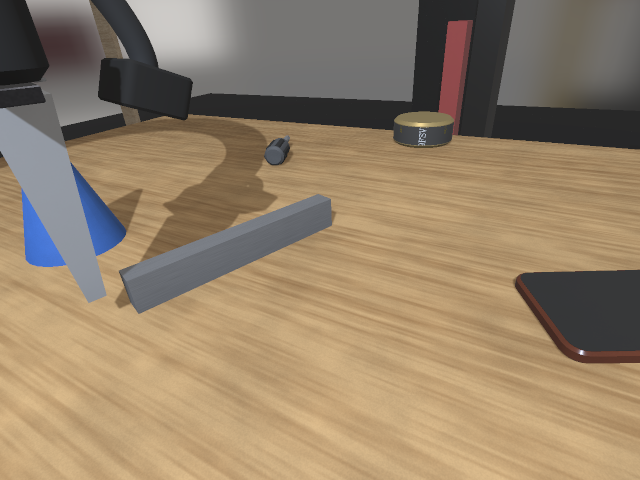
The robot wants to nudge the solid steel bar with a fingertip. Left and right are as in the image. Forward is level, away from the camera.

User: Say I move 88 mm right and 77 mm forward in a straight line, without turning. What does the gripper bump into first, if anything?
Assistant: The solid steel bar
